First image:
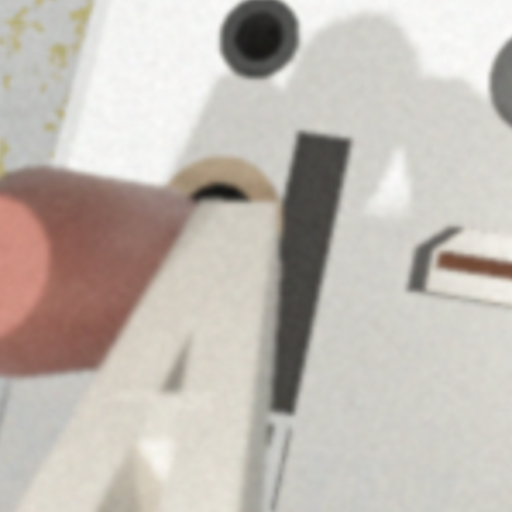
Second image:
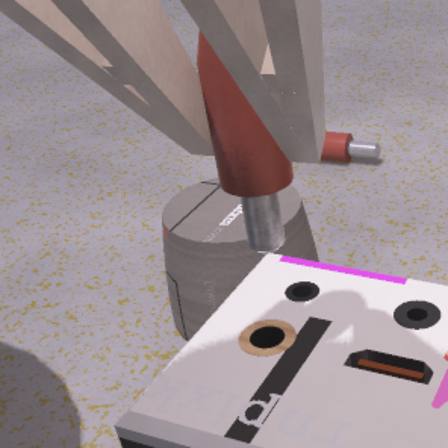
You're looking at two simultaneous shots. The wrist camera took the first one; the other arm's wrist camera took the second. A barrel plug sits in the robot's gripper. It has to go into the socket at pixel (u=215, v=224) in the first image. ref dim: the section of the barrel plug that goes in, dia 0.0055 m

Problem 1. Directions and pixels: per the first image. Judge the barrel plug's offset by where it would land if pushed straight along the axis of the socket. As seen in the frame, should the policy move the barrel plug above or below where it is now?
Above

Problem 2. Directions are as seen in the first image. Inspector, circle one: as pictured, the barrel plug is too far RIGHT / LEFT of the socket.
Right
